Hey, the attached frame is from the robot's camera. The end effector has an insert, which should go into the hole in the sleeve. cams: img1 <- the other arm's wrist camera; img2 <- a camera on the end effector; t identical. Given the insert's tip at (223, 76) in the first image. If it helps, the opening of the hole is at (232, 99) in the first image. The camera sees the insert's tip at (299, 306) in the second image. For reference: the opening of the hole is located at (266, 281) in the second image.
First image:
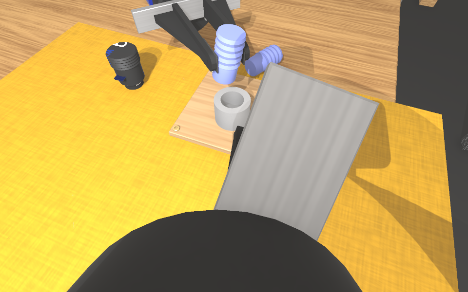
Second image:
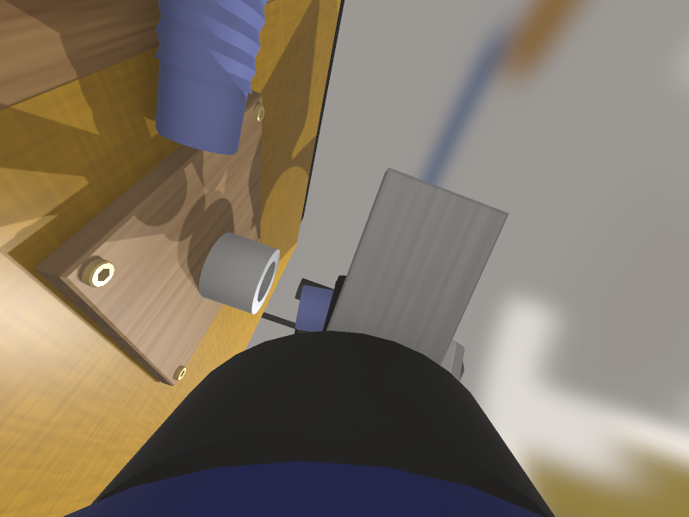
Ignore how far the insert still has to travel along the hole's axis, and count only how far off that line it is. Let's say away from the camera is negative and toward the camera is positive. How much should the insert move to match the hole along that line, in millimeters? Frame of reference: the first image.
+8 mm
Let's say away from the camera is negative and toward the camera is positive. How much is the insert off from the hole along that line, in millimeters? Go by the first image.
-8 mm
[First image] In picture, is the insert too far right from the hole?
No
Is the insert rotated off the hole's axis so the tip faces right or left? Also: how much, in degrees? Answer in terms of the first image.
left, 9°
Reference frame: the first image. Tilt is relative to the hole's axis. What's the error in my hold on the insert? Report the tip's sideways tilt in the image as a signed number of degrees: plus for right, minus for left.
-9°
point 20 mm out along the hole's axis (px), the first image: (232, 82)
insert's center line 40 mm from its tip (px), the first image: (231, 34)
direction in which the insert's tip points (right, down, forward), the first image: [-0.17, 0.56, 0.81]
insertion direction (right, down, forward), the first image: [-0.01, 0.57, 0.82]
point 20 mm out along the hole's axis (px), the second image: (305, 294)
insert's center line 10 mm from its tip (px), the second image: (320, 310)
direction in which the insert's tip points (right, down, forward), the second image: [-0.98, -0.19, -0.10]
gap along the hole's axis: 20 mm
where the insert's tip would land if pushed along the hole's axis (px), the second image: (258, 292)
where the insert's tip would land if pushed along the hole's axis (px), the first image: (224, 93)
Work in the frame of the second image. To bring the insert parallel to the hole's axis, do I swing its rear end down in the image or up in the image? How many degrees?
down, 9°
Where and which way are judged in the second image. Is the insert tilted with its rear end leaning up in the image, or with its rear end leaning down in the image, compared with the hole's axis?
up
